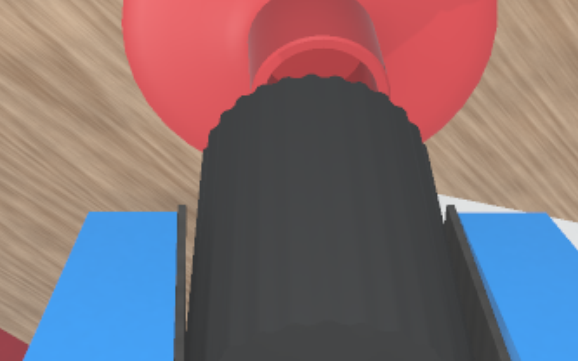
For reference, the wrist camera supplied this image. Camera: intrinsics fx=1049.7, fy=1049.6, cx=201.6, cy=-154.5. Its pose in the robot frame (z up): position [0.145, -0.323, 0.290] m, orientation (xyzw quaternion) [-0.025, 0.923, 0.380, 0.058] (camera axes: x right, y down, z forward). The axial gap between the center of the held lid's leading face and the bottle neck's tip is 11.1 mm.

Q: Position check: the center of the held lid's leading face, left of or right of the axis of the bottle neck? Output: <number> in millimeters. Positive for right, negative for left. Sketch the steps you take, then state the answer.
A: Leading end at [314, 171], bottle neck at [320, 97]
Gap along the axis ≈ 11.1 mm
Pushed straight on, it lands at [304, 97]
Its miss has a component of 16.2 px left
Scale that way ≈ 10.4 px/mm
Offset = 16.2 / 10.4 = 1.6 mm
Final answer: -1.6

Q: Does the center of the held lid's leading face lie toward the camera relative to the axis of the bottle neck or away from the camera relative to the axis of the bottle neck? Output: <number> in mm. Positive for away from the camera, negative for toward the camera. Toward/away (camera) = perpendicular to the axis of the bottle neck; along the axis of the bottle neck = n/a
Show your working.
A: Leading end at [314, 171], bottle neck at [320, 97]
Gap along the axis ≈ 11.1 mm
Pushed straight on, it lands at [304, 97]
Its miss has a component of 2.9 px toward the camera
Scale that way ≈ 8.8 px/mm
Offset = 2.9 / 8.8 = 0.3 mm
Final answer: -0.3

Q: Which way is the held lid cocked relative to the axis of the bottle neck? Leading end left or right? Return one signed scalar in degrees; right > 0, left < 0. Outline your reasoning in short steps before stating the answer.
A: Leading end at [314, 171]
10 mm back along its center line: [320, 254]
If it were straight, that would be at [326, 254]
The difference has a component of 6.2 px left
At about 12.91 px/mm, that's 6.2 / 12.91 = 0.5 mm
Its tail end leans asin(0.5 / 10) = 3° that way, so its leading end points right
Final answer: 3

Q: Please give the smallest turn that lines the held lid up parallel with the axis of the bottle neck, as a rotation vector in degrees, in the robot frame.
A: [0, -3, -1]

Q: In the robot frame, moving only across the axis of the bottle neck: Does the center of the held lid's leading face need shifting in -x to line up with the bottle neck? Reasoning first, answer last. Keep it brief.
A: Move right ≈ 1.6 mm, along [-0.97, -0.16, -0.18]
Move away from the camera ≈ 0.3 mm, along [-0.21, 0.90, 0.38]
x: 1.6 × -0.97 + 0.3 × -0.21 = -1.6 mm
Final answer: yes

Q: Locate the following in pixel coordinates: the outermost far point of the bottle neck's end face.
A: [329, 155]

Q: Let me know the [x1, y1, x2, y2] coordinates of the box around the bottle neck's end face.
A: [251, 37, 390, 155]

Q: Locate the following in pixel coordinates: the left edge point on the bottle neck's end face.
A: [251, 107]

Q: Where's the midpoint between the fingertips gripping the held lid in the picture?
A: [313, 265]
